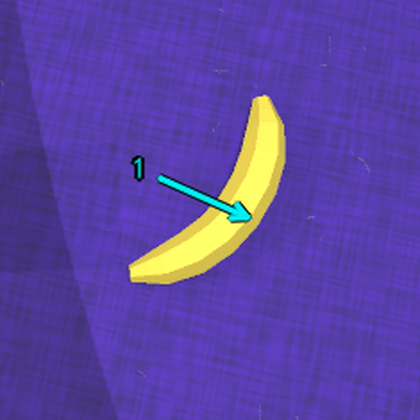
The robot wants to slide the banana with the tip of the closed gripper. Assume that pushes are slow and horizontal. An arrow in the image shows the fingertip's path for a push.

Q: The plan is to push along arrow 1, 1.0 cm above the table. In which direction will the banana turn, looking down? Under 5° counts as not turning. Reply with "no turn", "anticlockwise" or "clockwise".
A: anticlockwise
